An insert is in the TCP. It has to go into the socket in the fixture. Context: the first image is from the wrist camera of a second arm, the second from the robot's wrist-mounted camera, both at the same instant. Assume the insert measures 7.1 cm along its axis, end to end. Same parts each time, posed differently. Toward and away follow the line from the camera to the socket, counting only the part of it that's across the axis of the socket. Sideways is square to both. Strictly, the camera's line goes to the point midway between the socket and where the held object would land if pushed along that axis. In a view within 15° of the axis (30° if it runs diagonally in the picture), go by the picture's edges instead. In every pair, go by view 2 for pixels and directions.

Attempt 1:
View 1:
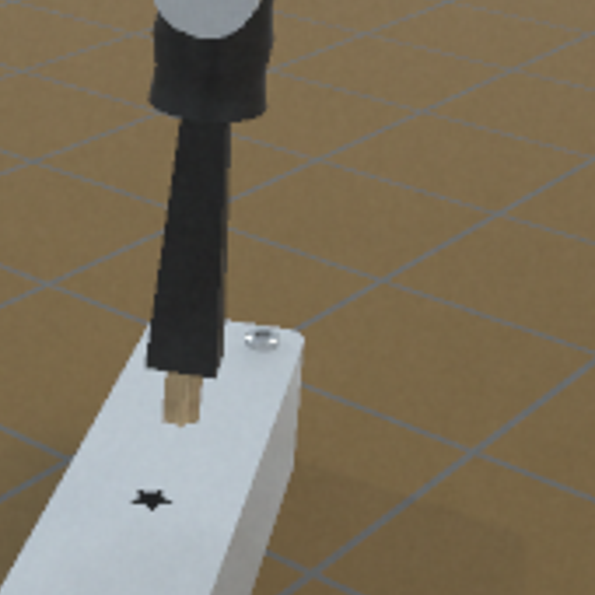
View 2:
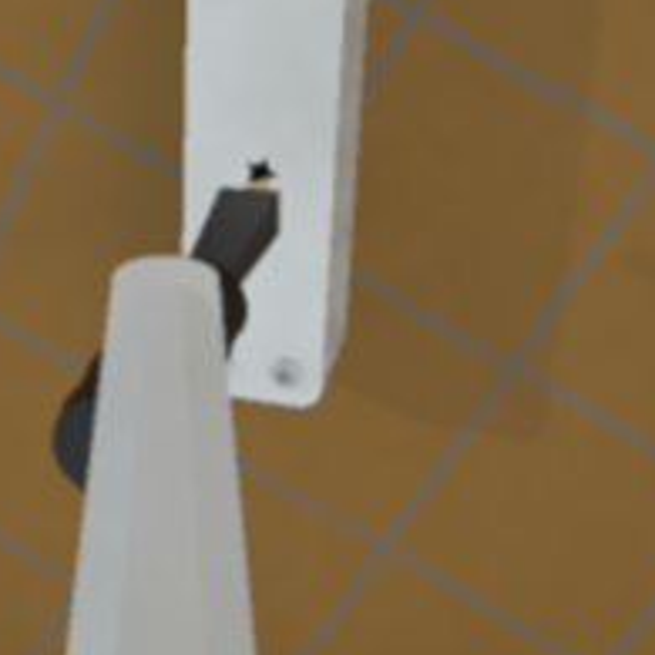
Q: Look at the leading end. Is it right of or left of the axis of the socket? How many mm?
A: Right, 2.5 mm

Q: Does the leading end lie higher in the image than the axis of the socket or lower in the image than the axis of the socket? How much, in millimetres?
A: Higher, 1.6 mm

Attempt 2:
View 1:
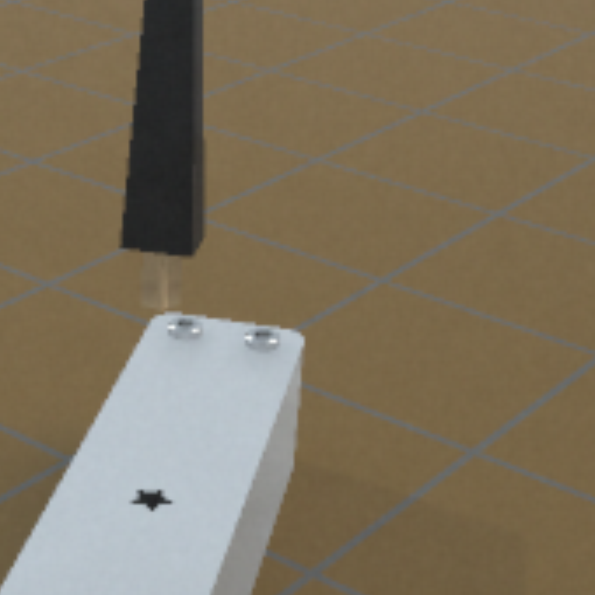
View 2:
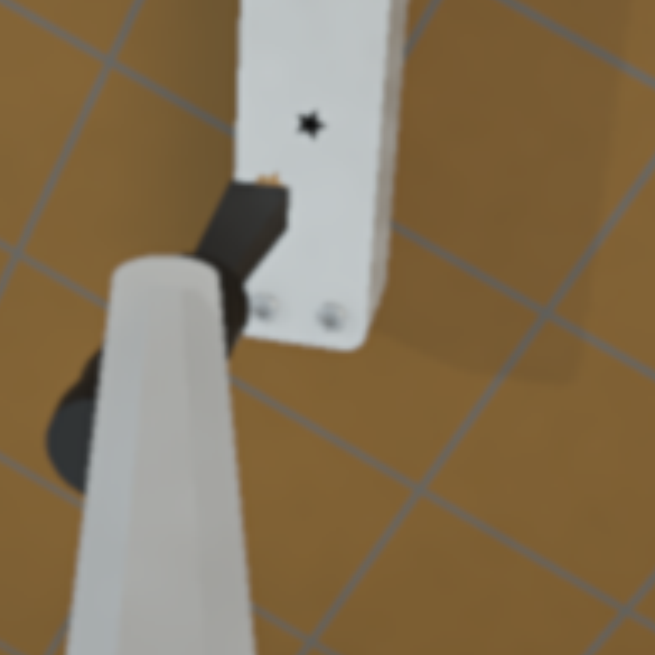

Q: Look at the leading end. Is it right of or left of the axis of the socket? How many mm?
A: 0.0 mm

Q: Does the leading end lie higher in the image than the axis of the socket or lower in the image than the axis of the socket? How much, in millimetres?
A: 0.0 mm

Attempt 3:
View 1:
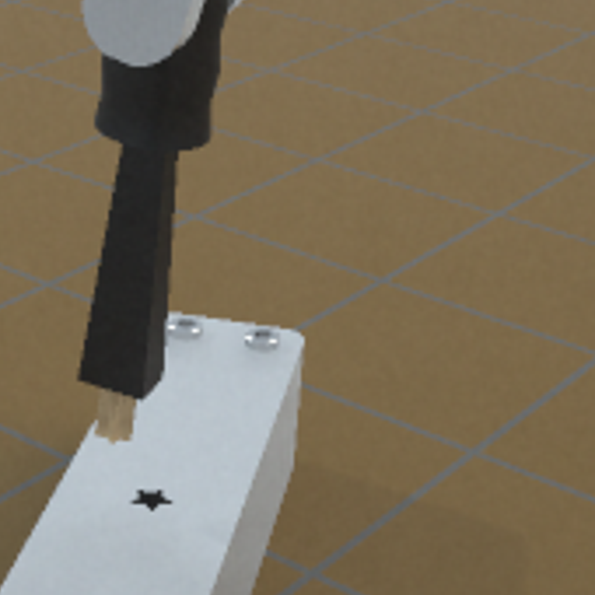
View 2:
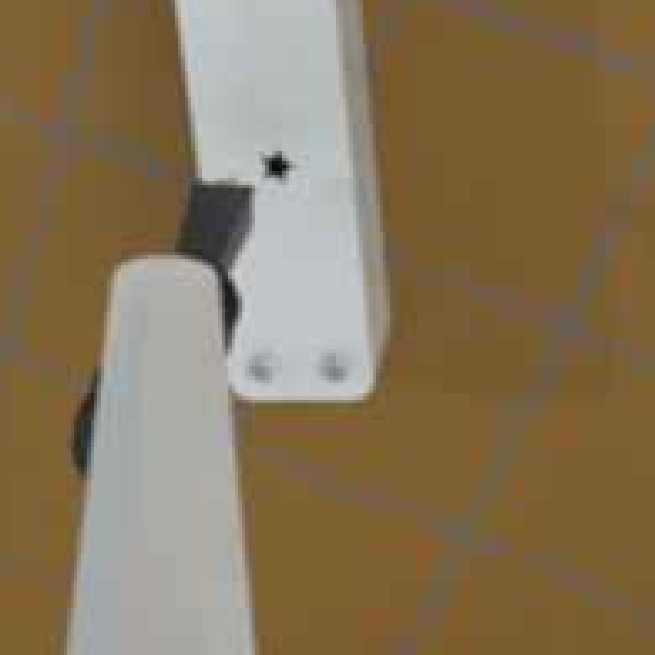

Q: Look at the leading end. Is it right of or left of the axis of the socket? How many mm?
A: Left, 4.1 mm

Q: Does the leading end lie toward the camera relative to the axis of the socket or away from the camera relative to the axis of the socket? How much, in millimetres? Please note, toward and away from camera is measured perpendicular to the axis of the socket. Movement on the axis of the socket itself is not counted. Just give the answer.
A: Away, 2.5 mm
